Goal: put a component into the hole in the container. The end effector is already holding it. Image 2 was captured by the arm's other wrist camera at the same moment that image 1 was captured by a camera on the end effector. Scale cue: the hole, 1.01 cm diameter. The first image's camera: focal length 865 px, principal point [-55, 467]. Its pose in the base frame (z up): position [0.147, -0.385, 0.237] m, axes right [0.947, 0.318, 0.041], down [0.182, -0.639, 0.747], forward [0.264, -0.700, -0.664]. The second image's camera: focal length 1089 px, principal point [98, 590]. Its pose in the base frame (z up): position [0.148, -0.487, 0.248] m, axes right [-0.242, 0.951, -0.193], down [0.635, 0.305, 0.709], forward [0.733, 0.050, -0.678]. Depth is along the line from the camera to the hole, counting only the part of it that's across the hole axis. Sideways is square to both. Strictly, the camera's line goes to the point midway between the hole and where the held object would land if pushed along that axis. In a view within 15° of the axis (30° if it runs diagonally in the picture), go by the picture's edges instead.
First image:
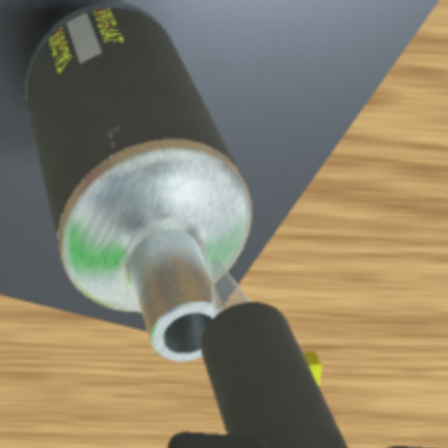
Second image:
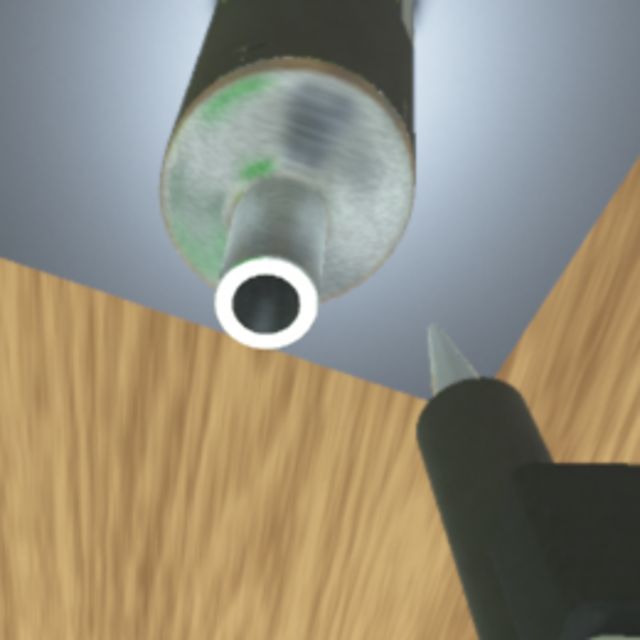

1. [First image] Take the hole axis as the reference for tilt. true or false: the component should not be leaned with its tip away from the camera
true
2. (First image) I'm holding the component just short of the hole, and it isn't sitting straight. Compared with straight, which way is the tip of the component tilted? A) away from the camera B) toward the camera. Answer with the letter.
A
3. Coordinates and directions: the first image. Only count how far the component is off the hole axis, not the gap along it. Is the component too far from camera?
No
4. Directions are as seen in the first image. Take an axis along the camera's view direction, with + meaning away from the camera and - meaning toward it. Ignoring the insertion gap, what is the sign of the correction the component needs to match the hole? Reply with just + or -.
+
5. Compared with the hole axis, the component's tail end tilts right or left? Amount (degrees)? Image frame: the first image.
1 deg left
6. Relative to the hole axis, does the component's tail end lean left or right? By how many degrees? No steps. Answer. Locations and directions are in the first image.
1 deg left
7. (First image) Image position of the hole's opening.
[190, 333]
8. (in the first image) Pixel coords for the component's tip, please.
[214, 262]
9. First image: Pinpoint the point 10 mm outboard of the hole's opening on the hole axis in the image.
[202, 368]
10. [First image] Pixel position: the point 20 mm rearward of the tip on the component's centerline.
[238, 325]
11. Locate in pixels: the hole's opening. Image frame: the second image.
[265, 305]
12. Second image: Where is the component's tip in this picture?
[433, 328]
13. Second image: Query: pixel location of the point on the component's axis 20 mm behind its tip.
[464, 407]
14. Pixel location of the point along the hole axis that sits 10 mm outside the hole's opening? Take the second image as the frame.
[259, 344]
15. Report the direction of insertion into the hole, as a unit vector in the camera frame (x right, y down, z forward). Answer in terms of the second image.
[0.19, -0.71, 0.68]
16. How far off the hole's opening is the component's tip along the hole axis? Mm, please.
9 mm
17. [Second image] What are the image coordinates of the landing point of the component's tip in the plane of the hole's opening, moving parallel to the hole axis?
[432, 293]
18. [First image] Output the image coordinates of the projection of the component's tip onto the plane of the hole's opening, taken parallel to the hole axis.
[201, 232]
